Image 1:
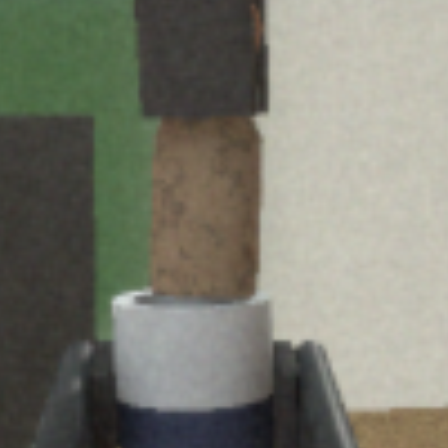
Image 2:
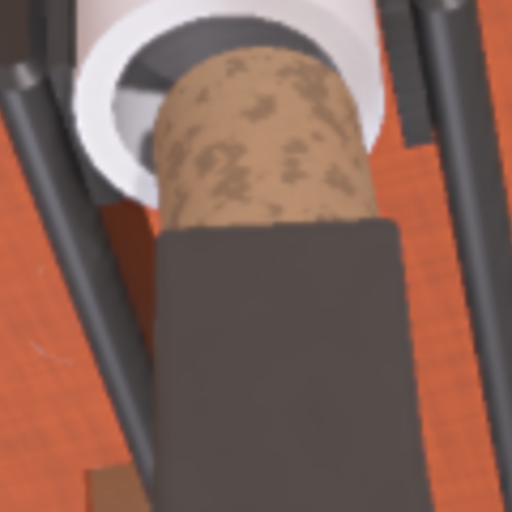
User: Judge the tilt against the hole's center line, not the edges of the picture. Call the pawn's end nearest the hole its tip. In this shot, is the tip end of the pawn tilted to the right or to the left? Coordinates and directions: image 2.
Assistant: It's tilted to the left.

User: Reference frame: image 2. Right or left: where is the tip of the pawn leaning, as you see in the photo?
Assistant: left

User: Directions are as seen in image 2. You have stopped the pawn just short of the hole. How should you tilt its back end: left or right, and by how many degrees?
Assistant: Left, 2.9°

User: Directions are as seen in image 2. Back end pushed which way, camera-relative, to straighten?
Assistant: Away from the camera.

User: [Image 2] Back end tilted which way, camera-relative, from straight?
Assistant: Toward the camera.

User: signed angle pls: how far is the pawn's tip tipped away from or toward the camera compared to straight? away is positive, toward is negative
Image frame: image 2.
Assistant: +3.7°

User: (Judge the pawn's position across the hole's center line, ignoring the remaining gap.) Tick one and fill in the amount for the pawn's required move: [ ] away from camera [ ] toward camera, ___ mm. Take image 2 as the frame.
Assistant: Toward camera, 1.4 mm

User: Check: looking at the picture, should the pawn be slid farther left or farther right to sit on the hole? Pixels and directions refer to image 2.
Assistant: Farther left
